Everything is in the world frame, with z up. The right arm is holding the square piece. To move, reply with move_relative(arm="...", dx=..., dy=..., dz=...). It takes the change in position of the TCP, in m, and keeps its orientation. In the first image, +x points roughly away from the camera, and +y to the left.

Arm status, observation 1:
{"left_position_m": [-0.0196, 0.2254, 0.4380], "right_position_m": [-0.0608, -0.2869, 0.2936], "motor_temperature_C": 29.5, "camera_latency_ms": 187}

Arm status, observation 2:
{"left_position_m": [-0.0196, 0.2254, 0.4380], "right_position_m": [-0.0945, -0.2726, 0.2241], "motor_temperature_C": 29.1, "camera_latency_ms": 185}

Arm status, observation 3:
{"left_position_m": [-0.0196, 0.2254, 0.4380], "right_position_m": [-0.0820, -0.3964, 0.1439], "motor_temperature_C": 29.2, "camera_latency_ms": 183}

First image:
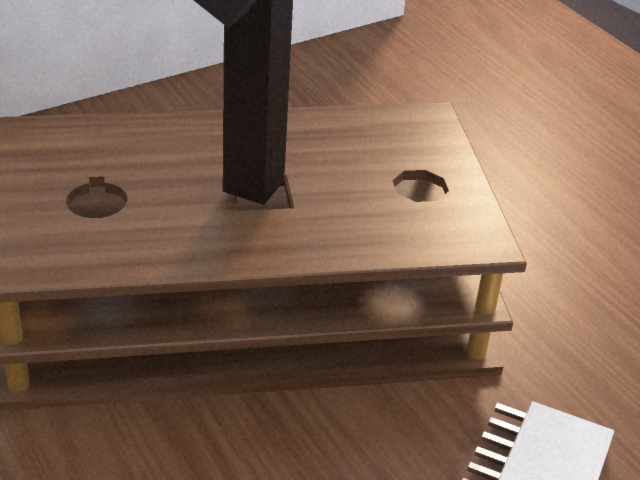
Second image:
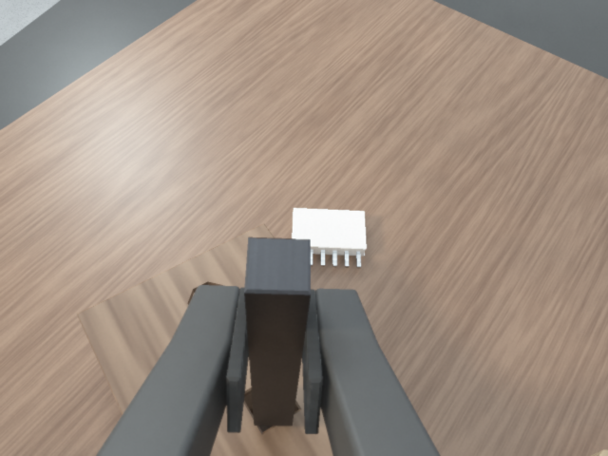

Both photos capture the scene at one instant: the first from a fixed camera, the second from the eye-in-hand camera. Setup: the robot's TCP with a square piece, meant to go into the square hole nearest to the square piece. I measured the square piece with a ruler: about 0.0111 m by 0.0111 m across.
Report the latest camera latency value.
183 ms
